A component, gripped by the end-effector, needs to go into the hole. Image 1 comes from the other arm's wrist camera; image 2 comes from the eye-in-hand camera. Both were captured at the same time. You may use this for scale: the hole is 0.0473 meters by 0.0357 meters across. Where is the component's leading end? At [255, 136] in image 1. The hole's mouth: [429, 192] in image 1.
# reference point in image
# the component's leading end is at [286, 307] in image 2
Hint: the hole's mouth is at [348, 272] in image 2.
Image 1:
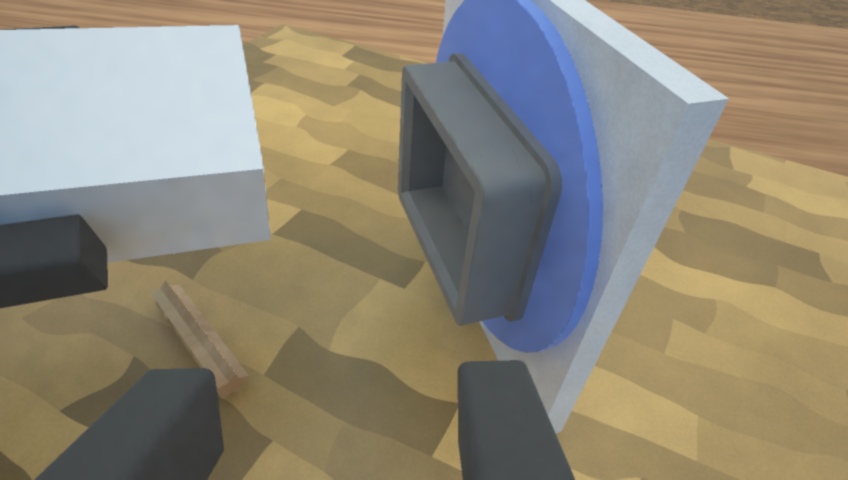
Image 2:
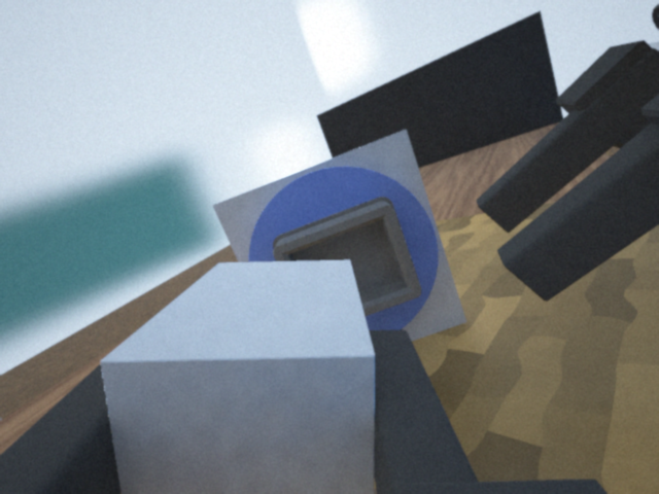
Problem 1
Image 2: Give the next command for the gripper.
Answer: Swing the component's tail end 2° away from the camera, pivoting on its leading end. Roll it 20° counterclockwise, as seen from its tail end. Shift the component 24.7 mm right. Then guide it straight in.
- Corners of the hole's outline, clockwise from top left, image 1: [407, 91], [470, 193], [453, 299], [402, 192]
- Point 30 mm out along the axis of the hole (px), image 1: [319, 209]
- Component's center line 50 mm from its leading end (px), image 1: [37, 154]
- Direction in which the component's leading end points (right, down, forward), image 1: [0.94, -0.15, 0.30]
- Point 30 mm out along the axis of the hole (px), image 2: [353, 295]
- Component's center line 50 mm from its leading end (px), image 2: [262, 388]
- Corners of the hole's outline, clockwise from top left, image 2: [287, 255], [384, 219], [408, 288], [315, 322]
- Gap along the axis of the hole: 42.3 mm
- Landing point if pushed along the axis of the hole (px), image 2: [295, 271]
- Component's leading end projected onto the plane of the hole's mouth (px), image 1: [406, 119]
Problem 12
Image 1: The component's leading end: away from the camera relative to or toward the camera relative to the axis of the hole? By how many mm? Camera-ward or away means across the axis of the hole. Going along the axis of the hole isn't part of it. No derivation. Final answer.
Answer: Away, 13.1 mm
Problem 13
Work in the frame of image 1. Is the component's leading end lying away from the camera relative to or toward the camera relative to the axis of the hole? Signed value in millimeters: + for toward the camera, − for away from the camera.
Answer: -13.1
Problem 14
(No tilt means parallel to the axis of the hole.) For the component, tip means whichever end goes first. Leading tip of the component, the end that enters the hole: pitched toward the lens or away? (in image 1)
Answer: Away
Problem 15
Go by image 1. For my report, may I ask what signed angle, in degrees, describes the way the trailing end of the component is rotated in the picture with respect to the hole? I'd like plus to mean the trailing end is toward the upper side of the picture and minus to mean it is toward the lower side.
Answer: +2°
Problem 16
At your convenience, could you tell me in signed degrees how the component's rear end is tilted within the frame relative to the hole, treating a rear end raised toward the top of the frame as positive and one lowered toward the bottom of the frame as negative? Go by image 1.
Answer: +2°
